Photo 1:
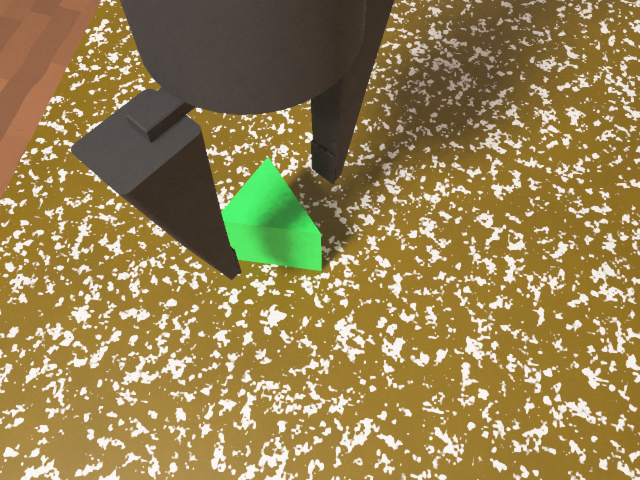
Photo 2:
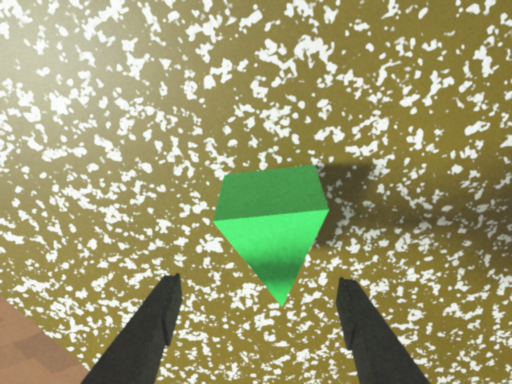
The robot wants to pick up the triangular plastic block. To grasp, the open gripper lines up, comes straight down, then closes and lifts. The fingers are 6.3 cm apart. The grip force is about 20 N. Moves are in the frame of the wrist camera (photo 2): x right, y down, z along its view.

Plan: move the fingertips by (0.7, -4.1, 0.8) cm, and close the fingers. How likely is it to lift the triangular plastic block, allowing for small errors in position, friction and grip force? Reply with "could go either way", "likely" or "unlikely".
could go either way
